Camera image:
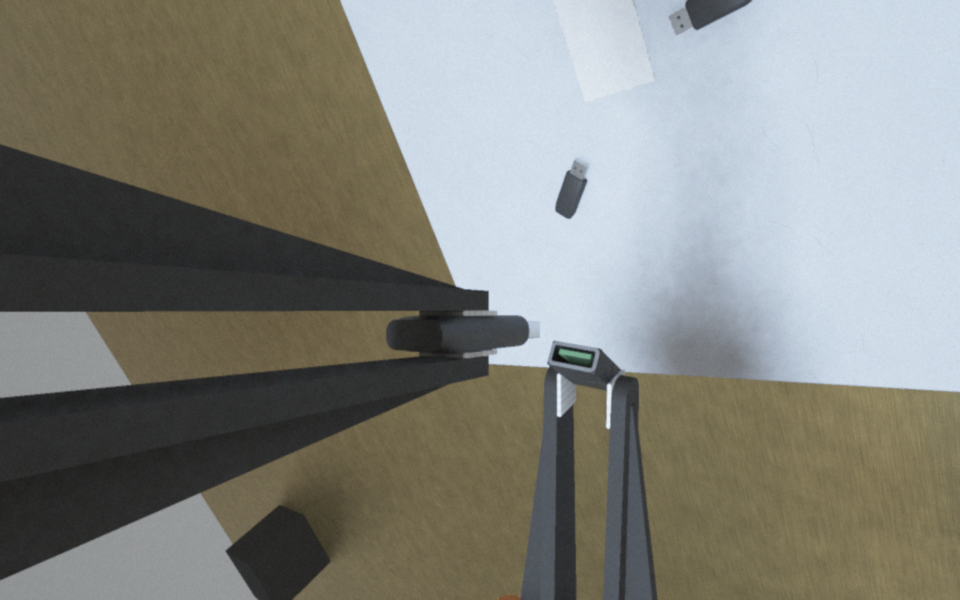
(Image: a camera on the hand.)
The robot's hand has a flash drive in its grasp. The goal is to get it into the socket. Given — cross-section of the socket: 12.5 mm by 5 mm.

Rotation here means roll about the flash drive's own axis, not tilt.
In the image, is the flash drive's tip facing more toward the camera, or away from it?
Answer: away
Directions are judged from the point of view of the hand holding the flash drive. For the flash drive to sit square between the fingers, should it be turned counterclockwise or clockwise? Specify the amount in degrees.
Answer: 0°
